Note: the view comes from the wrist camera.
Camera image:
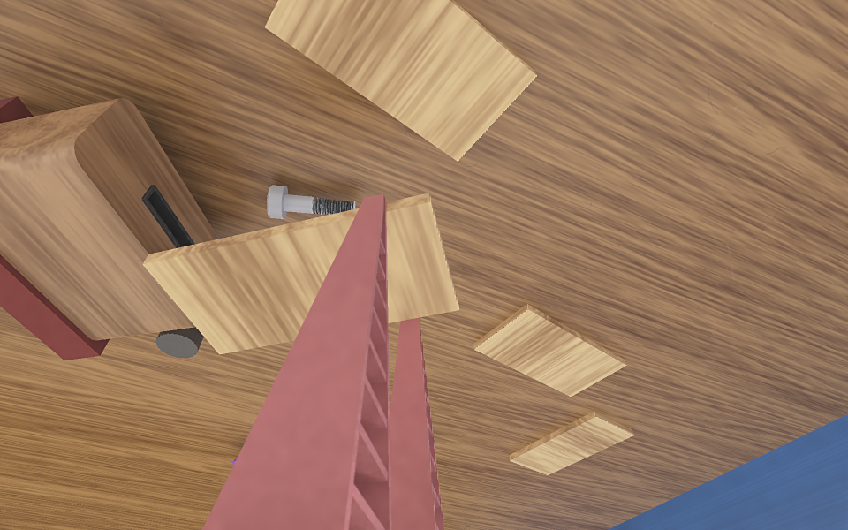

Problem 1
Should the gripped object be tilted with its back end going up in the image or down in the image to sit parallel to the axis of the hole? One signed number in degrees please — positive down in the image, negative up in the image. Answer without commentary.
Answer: 2.9
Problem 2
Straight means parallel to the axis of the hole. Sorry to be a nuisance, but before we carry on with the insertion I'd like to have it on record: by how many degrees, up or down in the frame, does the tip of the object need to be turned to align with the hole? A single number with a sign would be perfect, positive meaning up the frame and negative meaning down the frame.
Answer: +2.9°
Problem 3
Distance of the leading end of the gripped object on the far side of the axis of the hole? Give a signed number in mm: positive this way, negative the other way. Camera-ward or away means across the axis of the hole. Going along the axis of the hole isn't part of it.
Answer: -33.7
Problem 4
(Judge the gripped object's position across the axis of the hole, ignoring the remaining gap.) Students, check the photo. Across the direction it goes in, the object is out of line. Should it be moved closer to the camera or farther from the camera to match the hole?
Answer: Farther
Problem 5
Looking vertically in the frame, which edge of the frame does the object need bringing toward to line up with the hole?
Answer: The top edge
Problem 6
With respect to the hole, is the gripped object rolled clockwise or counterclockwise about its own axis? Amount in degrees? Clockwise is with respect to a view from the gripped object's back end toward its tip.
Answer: Clockwise, 0.2°
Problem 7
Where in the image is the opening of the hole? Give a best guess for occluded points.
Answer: x=185, y=242
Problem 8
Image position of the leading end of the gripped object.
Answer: x=186, y=308
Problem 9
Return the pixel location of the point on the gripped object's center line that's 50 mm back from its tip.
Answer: x=323, y=281
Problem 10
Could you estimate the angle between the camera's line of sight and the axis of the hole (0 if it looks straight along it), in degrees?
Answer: 57.2°
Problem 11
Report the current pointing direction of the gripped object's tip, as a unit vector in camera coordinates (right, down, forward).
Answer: [-0.97, 0.20, 0.13]
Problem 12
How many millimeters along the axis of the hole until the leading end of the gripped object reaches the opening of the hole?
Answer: 17.7 mm
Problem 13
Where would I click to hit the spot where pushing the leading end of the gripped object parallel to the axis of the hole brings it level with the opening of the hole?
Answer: x=139, y=315
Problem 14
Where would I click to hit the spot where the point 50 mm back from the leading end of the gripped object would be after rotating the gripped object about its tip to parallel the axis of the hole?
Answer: x=324, y=288
